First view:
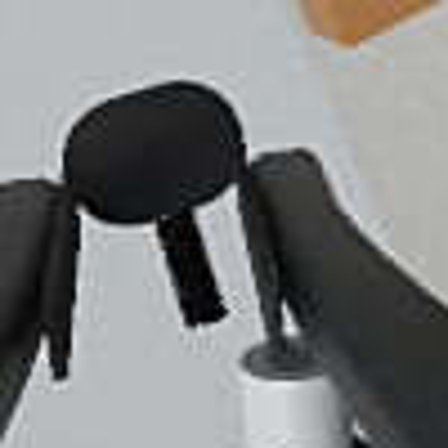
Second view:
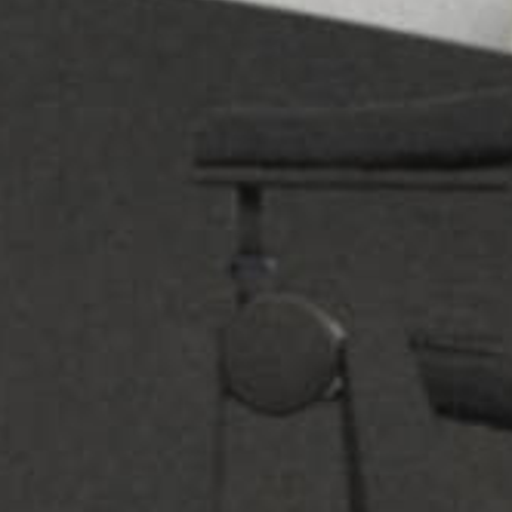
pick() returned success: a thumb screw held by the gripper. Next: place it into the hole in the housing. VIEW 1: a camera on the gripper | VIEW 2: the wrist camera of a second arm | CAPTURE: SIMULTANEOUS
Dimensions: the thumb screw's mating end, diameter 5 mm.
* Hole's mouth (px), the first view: [294, 357]
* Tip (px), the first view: [206, 321]
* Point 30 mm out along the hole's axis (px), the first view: [269, 79]
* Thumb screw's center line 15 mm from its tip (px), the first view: [164, 187]
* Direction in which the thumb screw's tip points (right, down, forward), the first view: [0.30, 0.96, -0.01]
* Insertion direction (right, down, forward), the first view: [0.11, 0.98, 0.18]
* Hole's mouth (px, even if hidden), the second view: [293, 356]
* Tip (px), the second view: [258, 279]
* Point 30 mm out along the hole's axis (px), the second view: [307, 356]
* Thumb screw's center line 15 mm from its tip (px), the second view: [247, 263]
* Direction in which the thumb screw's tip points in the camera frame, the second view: [0.07, 0.14, -0.99]
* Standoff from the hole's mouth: 3 mm
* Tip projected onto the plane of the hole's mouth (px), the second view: [256, 277]
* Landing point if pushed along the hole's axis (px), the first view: [209, 349]
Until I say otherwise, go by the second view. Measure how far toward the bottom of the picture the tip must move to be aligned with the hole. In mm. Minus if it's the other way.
9
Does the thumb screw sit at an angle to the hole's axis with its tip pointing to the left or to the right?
Right
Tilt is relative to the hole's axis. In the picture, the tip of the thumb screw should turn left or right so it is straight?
left
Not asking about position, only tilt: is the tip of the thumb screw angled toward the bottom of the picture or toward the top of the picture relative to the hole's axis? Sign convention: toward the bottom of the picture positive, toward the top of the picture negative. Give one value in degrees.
11
